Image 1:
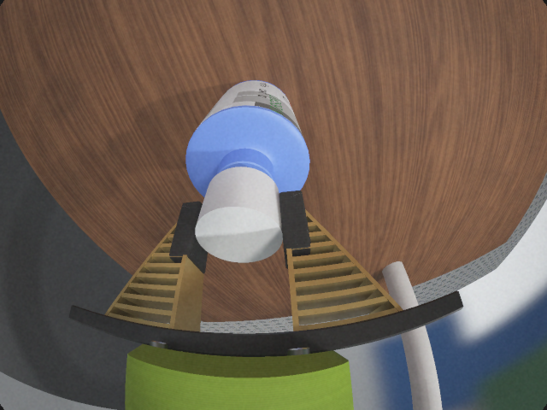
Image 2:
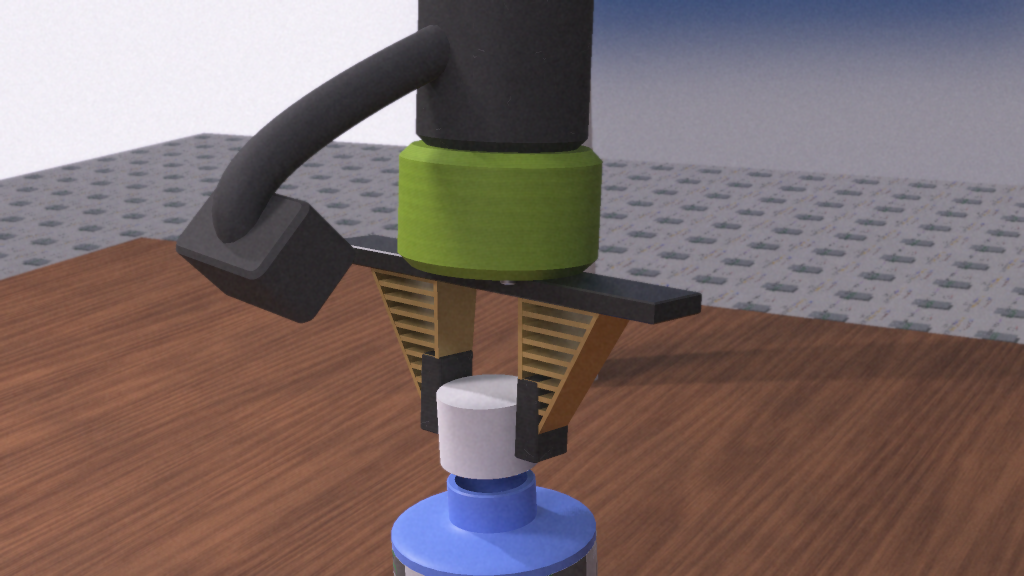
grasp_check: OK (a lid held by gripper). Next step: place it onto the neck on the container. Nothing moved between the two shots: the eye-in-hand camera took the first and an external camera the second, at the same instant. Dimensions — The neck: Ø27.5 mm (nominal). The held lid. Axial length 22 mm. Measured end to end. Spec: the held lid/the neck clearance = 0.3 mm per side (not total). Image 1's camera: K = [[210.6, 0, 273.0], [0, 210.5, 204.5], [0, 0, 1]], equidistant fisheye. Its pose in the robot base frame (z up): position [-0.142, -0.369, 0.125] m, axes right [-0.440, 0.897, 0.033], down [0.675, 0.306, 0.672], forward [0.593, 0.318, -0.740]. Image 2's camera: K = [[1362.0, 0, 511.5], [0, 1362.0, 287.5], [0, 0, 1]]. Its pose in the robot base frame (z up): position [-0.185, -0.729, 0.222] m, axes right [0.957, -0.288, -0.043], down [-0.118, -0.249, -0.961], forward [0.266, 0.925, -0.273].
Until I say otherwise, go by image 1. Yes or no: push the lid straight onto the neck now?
Yes. It's lined up and straight, so guide it straight on.
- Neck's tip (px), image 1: [244, 188]
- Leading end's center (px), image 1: [243, 197]
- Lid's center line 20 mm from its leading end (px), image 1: [239, 234]
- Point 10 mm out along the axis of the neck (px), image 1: [242, 203]
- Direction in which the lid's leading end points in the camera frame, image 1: [-0.03, -0.67, 0.74]
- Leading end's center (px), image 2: [490, 459]
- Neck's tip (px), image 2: [491, 477]
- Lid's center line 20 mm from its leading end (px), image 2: [487, 398]
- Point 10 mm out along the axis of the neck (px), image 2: [489, 447]
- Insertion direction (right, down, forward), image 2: [0.04, 0.96, 0.27]
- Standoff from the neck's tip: 6 mm
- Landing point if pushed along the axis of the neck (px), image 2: [491, 477]
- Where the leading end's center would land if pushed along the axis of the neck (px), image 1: [244, 188]
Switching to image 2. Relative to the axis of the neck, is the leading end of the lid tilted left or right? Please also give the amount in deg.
0°
